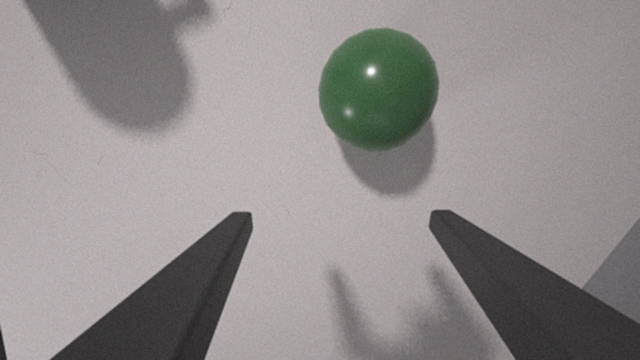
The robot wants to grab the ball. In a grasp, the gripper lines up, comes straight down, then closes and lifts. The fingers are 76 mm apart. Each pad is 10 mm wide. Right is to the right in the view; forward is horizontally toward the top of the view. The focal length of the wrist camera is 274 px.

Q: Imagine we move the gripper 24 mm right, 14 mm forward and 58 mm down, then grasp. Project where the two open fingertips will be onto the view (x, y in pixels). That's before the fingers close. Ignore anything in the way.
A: (310, 150) and (435, 149)

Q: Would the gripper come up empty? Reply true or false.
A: true
